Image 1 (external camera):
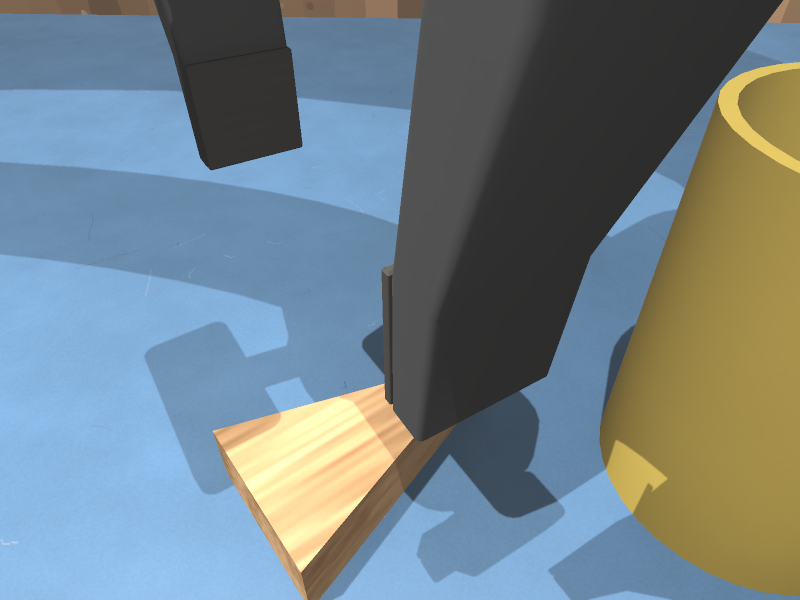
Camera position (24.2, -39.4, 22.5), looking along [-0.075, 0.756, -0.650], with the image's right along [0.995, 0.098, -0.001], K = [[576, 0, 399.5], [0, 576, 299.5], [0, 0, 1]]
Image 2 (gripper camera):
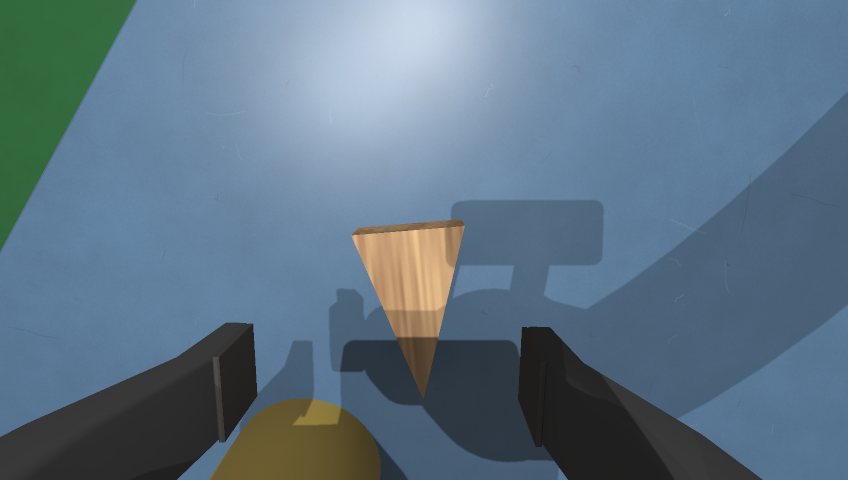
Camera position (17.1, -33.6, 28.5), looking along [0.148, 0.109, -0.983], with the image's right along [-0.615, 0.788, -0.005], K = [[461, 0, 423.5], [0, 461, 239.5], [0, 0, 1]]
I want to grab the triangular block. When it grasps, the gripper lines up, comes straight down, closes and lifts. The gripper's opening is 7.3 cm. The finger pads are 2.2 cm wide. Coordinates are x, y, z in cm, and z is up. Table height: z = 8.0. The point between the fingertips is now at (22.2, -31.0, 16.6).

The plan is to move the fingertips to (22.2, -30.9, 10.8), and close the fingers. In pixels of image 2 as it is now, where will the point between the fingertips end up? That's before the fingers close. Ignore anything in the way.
(400, 299)

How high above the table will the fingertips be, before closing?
2.8 cm

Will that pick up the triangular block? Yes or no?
No

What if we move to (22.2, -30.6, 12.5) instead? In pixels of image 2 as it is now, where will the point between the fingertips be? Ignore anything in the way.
(405, 317)

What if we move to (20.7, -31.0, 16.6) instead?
(420, 321)

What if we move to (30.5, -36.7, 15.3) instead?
(89, 434)

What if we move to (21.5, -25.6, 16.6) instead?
(550, 453)
